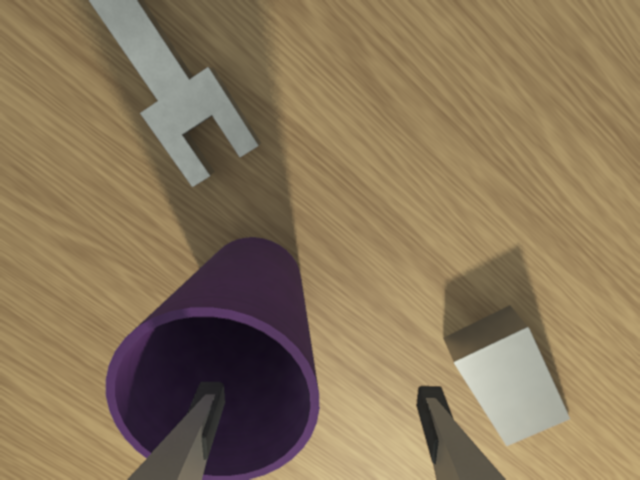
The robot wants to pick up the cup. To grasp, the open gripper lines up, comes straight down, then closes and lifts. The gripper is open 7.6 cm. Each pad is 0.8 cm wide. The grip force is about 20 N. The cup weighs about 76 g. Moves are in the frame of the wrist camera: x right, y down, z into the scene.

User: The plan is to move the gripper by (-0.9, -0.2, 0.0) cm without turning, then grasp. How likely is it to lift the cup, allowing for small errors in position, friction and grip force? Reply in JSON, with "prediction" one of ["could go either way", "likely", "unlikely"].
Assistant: {"prediction": "likely"}

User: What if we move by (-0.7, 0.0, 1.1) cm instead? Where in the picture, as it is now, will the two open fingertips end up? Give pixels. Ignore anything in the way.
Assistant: (213, 384) and (394, 387)

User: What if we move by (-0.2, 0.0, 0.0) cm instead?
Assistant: (220, 392) and (412, 396)

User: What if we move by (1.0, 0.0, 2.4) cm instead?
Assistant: (257, 374) and (426, 377)

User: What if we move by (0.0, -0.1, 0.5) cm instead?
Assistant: (226, 386) and (414, 389)

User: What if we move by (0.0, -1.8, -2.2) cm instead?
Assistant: (210, 363) and (430, 366)

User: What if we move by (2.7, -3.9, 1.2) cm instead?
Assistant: (294, 289) and (475, 292)

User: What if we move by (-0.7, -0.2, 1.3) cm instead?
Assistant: (214, 377) and (393, 380)

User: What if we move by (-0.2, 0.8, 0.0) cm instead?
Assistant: (220, 412) and (412, 416)
